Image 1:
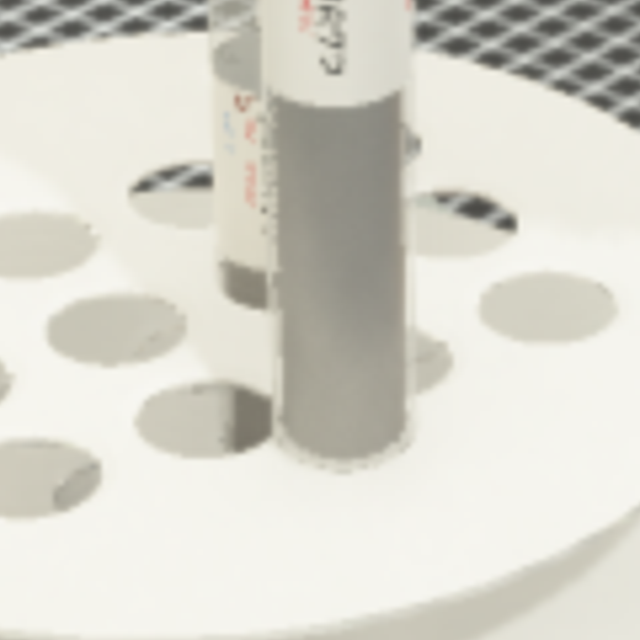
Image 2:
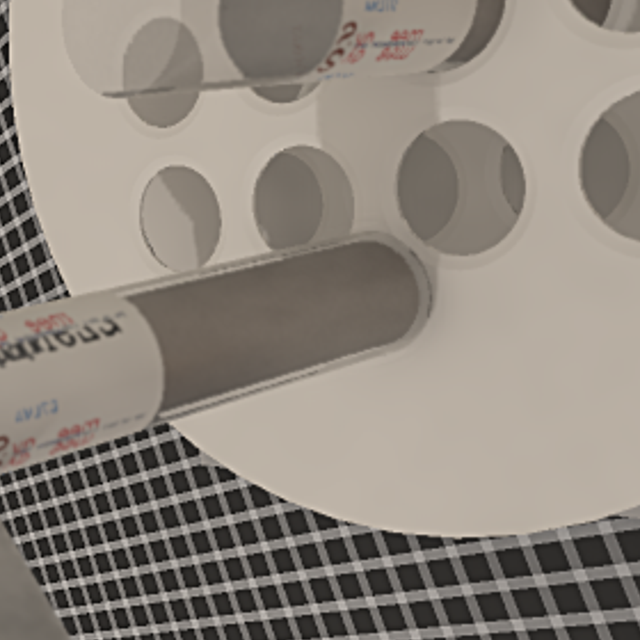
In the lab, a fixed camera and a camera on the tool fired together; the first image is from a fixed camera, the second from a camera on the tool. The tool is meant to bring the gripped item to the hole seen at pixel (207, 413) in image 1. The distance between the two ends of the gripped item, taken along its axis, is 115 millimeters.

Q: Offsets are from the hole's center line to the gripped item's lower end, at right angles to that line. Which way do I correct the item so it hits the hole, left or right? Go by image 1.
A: left
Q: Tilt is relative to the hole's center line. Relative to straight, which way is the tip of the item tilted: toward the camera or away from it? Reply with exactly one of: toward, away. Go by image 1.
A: away
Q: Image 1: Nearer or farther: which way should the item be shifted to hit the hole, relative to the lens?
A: Farther
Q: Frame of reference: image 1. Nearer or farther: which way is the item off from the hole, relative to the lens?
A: Nearer
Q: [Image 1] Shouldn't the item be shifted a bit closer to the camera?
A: No
